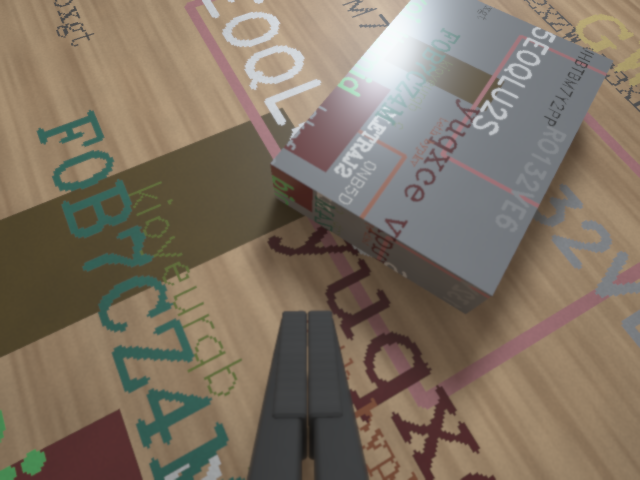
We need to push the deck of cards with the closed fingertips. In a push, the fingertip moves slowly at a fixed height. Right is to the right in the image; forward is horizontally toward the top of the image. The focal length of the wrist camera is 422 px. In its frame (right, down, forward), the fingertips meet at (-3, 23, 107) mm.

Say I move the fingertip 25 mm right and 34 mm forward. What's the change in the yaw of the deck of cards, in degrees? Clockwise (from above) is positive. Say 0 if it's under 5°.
0

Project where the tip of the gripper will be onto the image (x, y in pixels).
(395, 210)
